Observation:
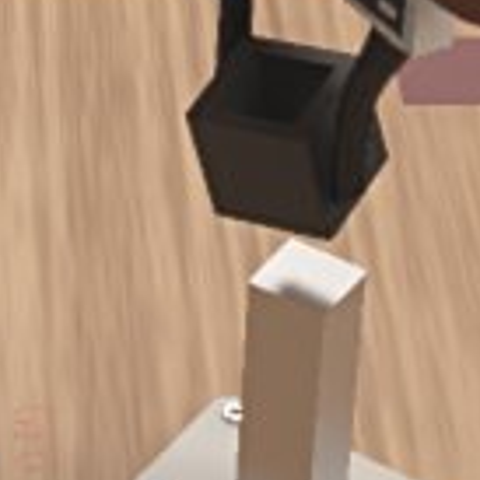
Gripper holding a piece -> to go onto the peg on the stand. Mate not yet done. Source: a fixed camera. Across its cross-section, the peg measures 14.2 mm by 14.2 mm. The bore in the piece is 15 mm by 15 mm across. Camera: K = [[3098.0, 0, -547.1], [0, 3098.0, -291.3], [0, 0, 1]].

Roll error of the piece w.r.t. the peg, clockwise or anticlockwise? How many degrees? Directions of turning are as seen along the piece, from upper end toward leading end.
2° anticlockwise

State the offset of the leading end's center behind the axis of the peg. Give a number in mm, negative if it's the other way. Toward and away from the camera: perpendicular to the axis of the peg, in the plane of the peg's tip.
-2.9

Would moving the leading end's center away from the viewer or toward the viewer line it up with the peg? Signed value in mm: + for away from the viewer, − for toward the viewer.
2.9

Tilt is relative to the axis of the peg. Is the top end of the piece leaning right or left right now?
Left

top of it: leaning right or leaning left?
left

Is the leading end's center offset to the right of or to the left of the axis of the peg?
Left

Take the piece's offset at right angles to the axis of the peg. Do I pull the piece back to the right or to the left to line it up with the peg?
right

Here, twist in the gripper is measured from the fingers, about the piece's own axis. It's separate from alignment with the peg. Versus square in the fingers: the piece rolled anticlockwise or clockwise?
Anticlockwise
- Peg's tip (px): (307, 276)
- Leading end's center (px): (301, 186)
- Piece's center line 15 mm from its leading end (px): (282, 117)
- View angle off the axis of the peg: 50°
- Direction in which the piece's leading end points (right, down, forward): [0.34, 0.82, 0.46]
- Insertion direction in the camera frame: [0.08, 0.87, 0.49]
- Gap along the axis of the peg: 21.2 mm
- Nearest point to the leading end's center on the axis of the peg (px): (314, 176)
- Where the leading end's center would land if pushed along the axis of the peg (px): (294, 285)
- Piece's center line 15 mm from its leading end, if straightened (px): (306, 113)
